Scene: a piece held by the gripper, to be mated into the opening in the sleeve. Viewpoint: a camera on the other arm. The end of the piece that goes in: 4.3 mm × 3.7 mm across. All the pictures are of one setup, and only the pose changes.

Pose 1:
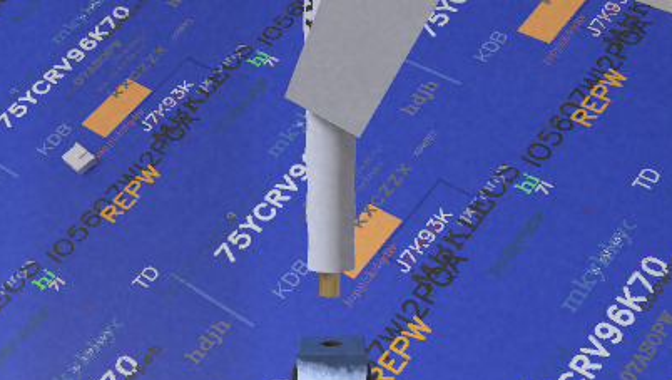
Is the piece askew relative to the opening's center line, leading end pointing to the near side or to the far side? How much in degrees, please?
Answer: 0 degrees
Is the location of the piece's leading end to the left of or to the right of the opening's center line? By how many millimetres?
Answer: 0 mm
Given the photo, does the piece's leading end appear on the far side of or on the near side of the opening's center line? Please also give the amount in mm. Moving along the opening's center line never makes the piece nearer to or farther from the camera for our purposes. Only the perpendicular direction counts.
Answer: 0 mm

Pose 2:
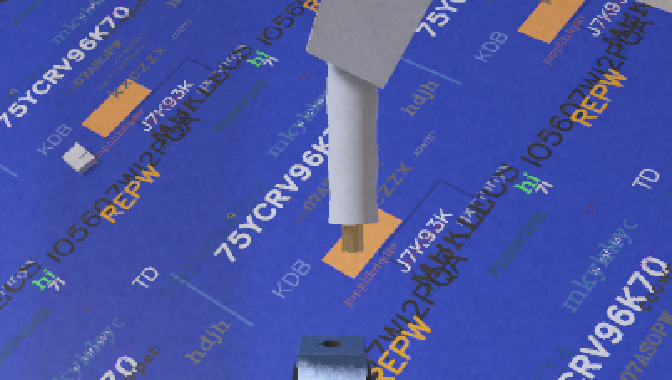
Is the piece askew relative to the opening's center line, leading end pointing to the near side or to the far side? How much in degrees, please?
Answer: 2 degrees to the near side
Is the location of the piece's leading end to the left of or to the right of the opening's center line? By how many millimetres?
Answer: 5 mm right
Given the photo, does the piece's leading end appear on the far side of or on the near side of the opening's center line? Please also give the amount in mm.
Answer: 1 mm to the near side

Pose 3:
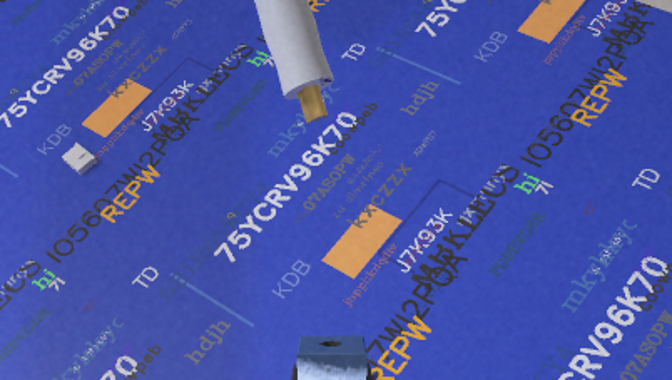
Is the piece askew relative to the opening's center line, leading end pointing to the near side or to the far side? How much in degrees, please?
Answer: 11 degrees to the near side
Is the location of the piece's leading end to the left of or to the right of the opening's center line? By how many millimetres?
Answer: 2 mm left
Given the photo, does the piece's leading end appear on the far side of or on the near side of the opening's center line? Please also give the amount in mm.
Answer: 2 mm to the near side

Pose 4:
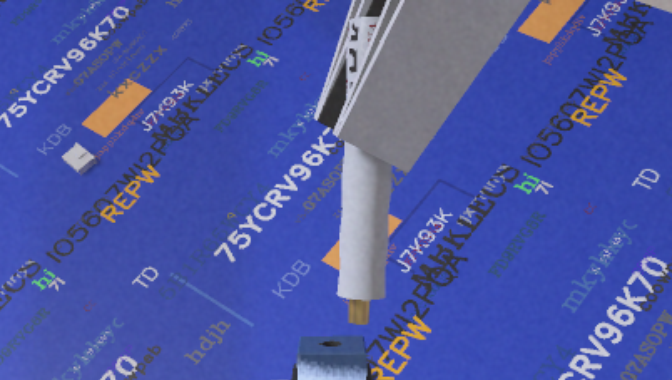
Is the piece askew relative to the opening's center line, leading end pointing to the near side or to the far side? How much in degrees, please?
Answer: 2 degrees to the near side
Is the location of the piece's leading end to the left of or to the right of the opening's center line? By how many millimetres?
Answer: 6 mm right
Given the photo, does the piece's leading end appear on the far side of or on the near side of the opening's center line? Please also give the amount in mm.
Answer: 3 mm to the near side

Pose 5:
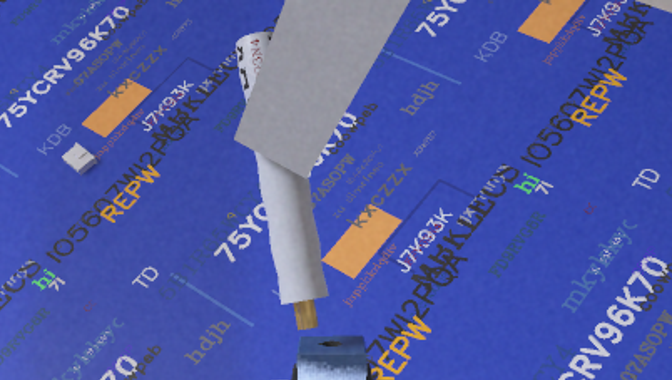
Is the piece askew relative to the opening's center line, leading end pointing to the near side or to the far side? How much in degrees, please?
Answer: 12 degrees to the near side
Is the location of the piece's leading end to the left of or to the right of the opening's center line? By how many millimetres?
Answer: 4 mm left
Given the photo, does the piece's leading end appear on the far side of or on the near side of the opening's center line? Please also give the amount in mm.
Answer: 5 mm to the near side

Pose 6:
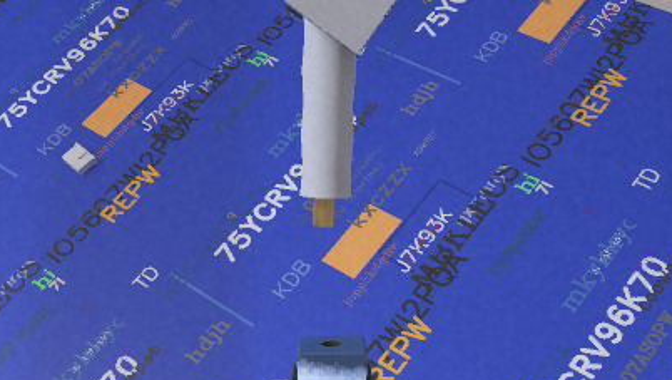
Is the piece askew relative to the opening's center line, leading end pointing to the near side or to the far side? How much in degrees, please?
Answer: 0 degrees
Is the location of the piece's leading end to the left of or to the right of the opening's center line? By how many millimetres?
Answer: 1 mm left
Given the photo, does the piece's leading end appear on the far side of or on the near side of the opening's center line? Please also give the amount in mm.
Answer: 2 mm to the near side

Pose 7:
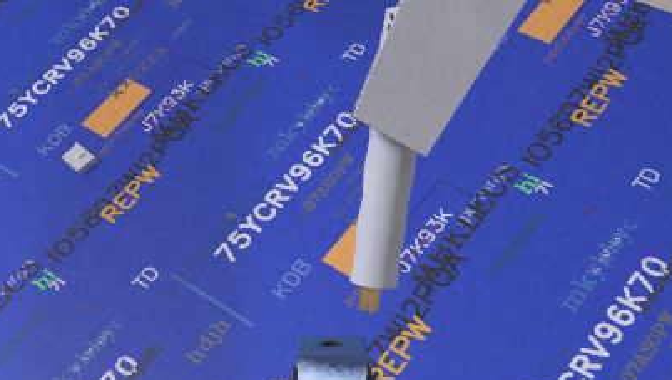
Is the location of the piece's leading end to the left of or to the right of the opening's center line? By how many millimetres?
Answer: 8 mm right
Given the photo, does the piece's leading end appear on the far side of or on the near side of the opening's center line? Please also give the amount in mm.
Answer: 1 mm to the far side

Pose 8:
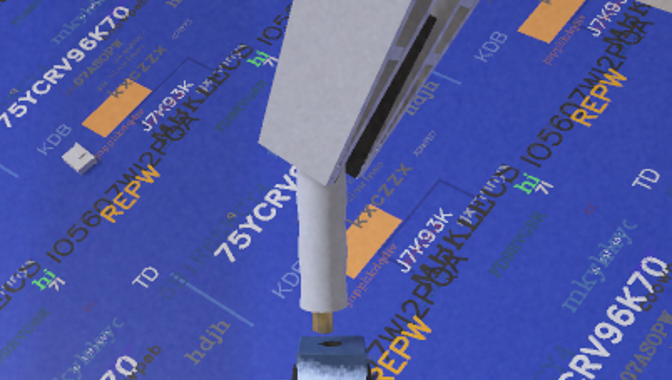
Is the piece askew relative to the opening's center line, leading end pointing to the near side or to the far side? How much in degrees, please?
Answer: 4 degrees to the far side
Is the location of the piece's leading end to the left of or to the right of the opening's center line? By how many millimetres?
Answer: 1 mm left
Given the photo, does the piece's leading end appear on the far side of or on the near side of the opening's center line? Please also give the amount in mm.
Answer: 0 mm
